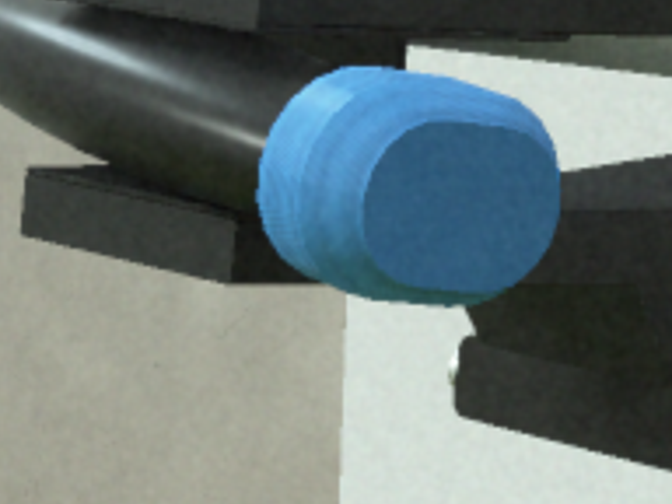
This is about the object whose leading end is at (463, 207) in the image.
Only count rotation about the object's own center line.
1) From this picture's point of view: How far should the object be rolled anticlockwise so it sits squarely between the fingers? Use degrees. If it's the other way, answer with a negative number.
4

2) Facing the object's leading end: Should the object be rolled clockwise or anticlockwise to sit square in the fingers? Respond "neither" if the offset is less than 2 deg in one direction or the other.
Anticlockwise

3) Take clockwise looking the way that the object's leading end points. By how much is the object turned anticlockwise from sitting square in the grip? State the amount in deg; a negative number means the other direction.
4
